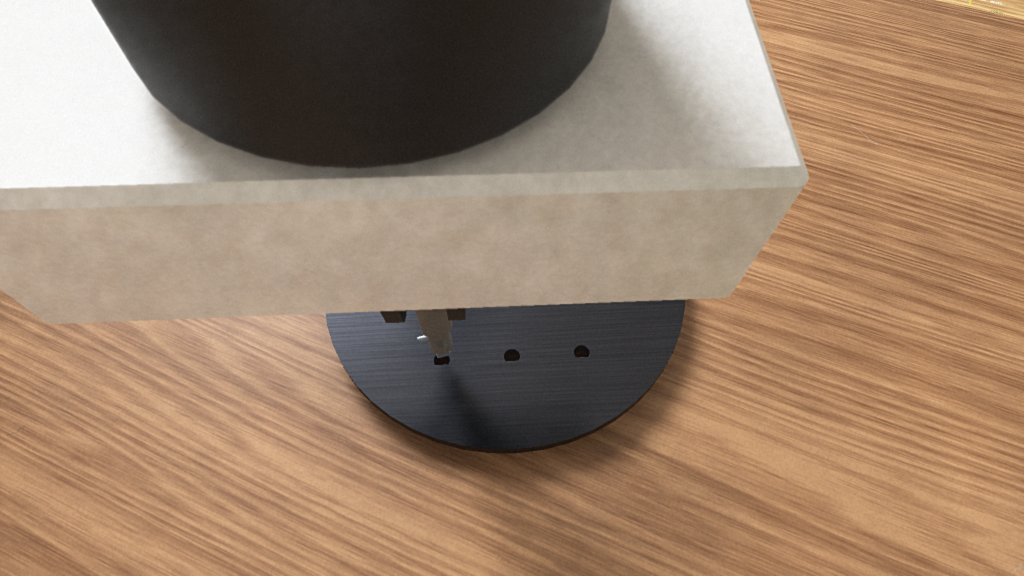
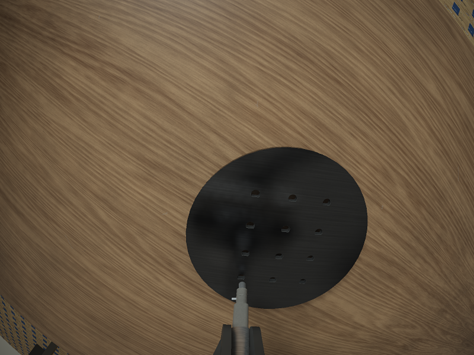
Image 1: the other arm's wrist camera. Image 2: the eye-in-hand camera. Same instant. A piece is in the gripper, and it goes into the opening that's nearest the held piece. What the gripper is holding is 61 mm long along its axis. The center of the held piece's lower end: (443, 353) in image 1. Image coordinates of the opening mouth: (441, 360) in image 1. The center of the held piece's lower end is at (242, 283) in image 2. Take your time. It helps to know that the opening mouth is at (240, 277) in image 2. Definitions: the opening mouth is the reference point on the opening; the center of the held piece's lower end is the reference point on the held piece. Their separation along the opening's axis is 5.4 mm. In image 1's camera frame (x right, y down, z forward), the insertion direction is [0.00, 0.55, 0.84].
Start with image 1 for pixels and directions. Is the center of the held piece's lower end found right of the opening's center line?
Yes

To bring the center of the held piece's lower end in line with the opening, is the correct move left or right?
Left

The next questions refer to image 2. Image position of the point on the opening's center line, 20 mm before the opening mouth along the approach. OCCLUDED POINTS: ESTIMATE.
(240, 299)

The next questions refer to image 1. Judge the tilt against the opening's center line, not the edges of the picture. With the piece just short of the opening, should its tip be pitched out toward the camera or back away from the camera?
Out toward the camera

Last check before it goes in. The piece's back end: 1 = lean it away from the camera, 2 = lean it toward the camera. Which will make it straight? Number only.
1

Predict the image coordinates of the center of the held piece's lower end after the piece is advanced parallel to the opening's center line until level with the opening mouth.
(445, 362)

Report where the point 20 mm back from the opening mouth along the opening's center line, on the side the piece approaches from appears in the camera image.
(434, 324)

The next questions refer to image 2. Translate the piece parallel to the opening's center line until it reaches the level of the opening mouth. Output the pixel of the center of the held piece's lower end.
(242, 278)

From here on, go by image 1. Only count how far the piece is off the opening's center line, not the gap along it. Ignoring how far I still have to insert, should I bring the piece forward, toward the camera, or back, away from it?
I should bring it back.

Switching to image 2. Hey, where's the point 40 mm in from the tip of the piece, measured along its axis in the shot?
(239, 339)

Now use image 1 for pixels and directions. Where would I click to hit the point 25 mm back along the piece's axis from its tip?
(433, 312)

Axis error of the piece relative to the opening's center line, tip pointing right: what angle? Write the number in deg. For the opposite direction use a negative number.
1

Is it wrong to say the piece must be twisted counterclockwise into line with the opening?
Yes

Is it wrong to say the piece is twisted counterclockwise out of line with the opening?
No

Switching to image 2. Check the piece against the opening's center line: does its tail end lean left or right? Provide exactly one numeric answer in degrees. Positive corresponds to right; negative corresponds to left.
-1
